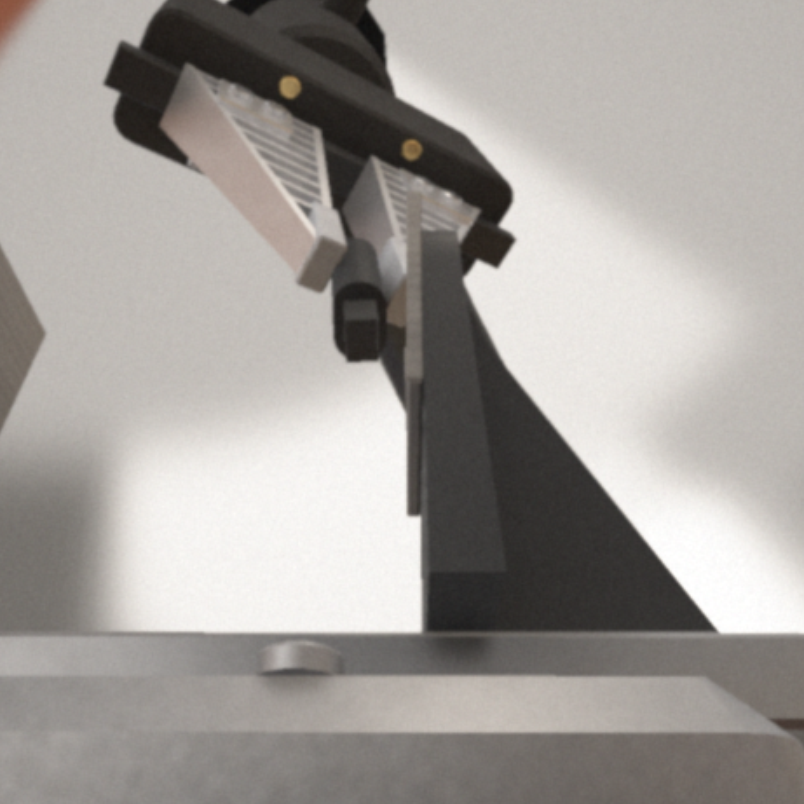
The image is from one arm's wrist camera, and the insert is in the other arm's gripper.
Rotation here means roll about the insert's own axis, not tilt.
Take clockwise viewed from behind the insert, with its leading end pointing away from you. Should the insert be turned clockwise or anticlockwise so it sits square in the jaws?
anticlockwise
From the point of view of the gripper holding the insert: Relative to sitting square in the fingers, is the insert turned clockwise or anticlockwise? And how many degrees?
29° clockwise
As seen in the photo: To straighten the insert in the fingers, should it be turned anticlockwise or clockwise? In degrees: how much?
29° clockwise
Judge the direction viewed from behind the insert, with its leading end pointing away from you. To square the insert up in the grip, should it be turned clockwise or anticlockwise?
anticlockwise
